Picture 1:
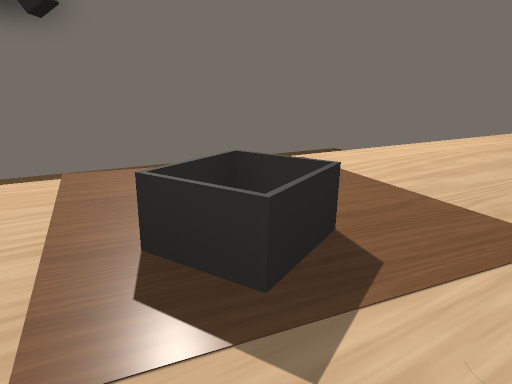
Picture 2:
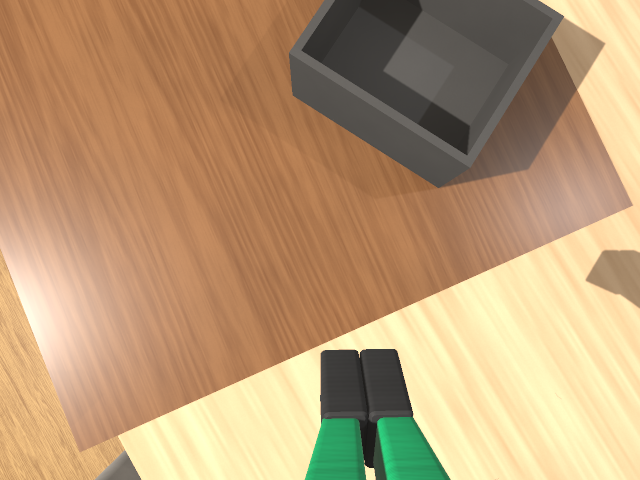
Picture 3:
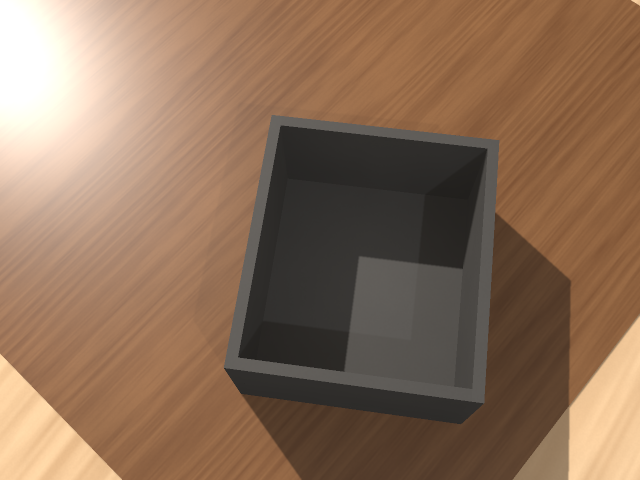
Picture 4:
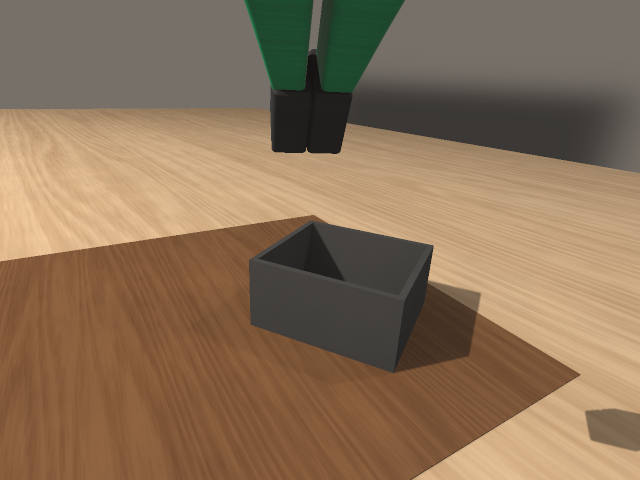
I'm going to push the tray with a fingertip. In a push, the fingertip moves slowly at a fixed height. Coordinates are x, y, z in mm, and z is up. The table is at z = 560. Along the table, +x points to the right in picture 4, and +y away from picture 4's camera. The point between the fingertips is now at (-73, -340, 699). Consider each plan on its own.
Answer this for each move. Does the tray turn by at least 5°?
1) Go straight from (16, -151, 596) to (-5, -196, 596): Yes.
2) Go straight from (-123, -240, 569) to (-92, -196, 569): Yes.
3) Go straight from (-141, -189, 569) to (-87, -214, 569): Yes.
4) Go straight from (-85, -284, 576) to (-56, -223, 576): No.
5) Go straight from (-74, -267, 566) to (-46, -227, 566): Yes.
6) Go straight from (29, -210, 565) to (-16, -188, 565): Yes.
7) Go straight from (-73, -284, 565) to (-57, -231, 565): No.
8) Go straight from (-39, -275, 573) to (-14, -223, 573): Yes.
